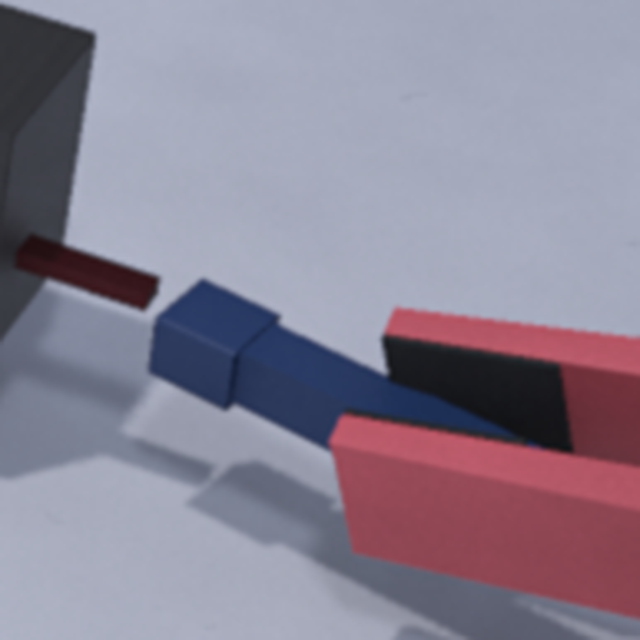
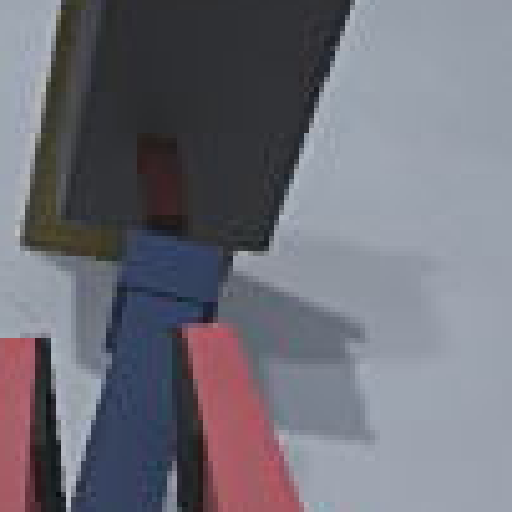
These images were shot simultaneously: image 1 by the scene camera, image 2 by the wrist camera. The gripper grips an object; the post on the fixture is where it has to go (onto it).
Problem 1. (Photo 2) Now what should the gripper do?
Tilt the object's tail end 11° to the right and 5° away from the viewer, pivoting on its leading end. Turn it 3° clockwise, as seen from its tail end. Shift the object 5.1 mm toward the viewer. Then push it straight on.
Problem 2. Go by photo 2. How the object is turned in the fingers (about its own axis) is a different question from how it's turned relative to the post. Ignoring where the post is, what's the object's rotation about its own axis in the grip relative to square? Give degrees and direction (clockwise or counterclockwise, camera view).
12° clockwise
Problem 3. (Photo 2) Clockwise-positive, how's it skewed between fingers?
+12°
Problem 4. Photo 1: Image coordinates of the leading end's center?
(174, 324)
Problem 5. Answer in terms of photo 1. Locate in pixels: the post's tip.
(153, 294)
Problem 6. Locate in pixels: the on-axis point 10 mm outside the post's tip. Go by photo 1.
(222, 317)
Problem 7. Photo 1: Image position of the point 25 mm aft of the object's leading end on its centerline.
(333, 401)
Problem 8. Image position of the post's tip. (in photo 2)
(167, 224)
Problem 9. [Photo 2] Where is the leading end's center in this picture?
(172, 273)
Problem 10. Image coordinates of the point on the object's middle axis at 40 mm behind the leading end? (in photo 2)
(125, 475)
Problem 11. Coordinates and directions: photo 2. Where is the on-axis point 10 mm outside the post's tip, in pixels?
(173, 270)
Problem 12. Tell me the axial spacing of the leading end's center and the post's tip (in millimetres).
3.2 mm
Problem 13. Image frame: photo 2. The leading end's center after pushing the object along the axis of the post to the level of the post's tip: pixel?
(170, 259)
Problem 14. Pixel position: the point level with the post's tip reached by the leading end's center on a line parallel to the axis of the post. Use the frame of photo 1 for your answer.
(152, 317)
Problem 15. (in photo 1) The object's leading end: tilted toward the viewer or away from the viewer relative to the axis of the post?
away
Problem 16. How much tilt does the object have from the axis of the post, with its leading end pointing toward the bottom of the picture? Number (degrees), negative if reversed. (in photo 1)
-7
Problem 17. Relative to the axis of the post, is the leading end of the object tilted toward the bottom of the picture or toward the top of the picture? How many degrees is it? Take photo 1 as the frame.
up, 7°
